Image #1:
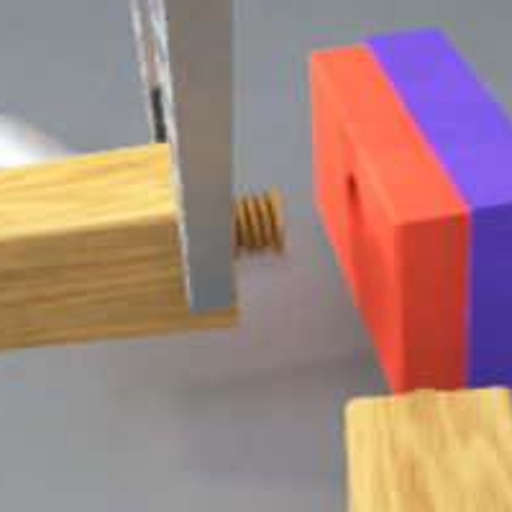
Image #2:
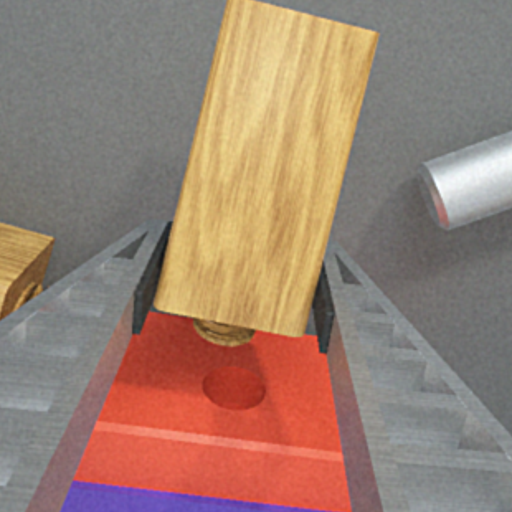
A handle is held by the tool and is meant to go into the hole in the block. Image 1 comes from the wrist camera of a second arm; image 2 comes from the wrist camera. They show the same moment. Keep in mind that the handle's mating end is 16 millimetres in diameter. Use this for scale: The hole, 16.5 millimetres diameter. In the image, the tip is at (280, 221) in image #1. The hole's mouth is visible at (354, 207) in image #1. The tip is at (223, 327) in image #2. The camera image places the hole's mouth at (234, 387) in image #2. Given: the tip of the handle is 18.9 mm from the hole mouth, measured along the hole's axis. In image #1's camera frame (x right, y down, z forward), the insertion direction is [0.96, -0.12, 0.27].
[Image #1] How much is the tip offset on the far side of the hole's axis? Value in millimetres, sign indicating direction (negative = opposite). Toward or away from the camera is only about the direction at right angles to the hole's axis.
-6.1
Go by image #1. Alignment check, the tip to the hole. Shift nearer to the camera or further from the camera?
Further
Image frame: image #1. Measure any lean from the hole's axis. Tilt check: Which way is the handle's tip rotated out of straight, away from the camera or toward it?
The tip is rotated 2.5° toward the camera.
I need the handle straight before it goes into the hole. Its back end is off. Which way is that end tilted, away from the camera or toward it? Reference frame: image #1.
Away from the camera.
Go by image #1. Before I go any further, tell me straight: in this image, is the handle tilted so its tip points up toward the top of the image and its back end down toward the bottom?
No
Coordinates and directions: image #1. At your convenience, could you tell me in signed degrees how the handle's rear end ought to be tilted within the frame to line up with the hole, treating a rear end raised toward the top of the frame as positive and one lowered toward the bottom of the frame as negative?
-1.8°
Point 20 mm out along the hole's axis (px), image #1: (271, 220)
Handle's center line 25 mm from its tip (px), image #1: (168, 235)
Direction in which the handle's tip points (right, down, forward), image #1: [0.97, -0.09, 0.23]
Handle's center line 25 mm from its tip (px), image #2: (246, 234)
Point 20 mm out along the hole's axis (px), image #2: (247, 320)
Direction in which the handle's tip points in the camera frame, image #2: [-0.24, 0.93, 0.26]
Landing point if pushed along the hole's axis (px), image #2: (212, 392)
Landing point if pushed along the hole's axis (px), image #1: (360, 208)
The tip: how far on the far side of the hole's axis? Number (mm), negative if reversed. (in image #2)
-3.1
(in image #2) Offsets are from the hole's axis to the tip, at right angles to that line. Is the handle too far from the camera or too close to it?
Too close to the camera, by 3.1 mm.
